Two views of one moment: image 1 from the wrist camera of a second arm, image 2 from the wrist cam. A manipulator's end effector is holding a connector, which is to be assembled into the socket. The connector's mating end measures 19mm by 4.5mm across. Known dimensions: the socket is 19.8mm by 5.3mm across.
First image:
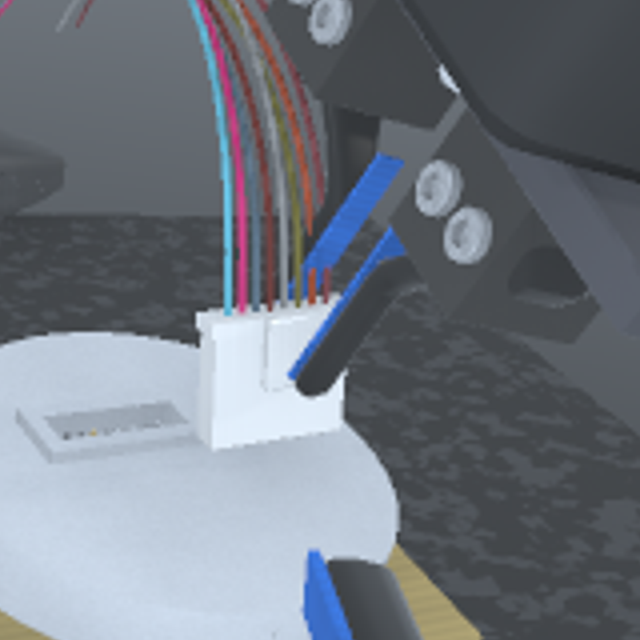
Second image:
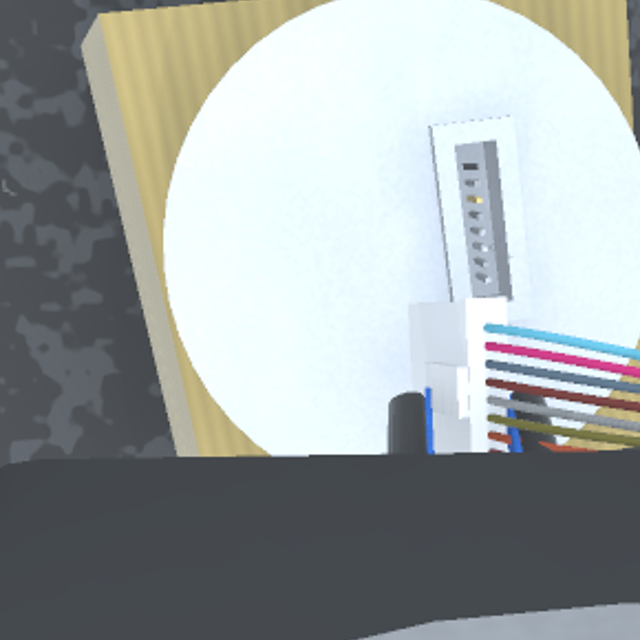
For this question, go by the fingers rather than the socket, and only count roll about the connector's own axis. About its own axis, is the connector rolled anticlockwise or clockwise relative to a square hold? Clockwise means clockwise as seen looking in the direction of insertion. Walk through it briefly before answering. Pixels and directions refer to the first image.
Across its leading end, its midline runs from (204, 445) to (332, 425)
Square in the fingers, that would run from (203, 444) to (333, 426)
So it's rolled about 2° anticlockwise
Answer: anticlockwise

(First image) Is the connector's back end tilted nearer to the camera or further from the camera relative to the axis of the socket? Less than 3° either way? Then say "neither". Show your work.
If it were straight, the connector would be seen about 59° from end-on
It's seen about 67° from end-on
Its back end leans 67 - 59 = 8° further from the camera, so its leading end points nearer to the camera
Answer: further

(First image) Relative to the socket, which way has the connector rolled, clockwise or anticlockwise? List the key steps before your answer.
Across its leading end, its midline runs from (204, 445) to (332, 425)
Matched to the socket, that would run from (208, 449) to (328, 422)
So it's rolled about 7° clockwise
Answer: clockwise

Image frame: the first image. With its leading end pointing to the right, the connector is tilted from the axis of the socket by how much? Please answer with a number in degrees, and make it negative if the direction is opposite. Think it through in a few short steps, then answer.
Leading end at (269, 435)
10 mm back along its center line: (273, 363)
If it were straight, that would be at (289, 371)
The difference has a component of 16.8 px to the left
At about 7.71 px/mm, that's 16.8 / 7.71 = 2.2 mm
Its back end leans asin(2.2 / 10) = 13° that way, so its leading end points to the right
Answer: 13

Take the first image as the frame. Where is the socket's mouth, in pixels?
(116, 420)

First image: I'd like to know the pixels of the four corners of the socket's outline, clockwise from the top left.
(42, 416), (169, 401), (189, 423), (60, 439)

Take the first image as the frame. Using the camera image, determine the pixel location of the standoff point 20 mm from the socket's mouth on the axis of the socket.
(150, 286)

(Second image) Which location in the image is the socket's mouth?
(484, 225)

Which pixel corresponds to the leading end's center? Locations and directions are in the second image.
(427, 378)

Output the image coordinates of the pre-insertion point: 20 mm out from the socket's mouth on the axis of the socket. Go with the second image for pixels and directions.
(529, 239)

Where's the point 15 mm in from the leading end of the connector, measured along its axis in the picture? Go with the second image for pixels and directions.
(479, 389)

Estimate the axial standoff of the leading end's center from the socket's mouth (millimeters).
2.2 mm

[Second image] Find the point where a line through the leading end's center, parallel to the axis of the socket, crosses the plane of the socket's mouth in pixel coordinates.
(424, 374)

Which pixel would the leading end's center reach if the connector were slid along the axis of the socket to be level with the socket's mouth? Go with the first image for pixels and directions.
(264, 448)
